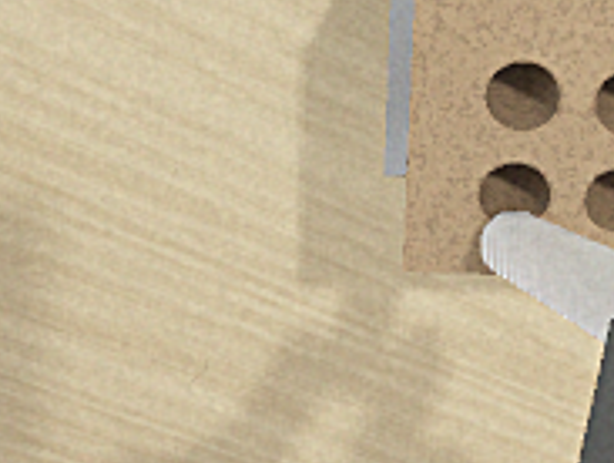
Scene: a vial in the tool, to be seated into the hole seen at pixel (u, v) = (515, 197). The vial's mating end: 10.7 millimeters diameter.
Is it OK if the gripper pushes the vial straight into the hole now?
Not yet. Swing the vial's rear end 13° left and 17° away from the camera, pivoting on its tip. Shift the vial 1.3 mm right and 6.3 mm towards the camera. Then push it straight in.
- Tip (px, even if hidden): (512, 243)
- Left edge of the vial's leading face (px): (482, 247)
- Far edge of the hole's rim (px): (519, 229)
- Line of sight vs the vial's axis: 16°
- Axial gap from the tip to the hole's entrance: 3.4 mm
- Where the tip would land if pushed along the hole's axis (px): (511, 233)
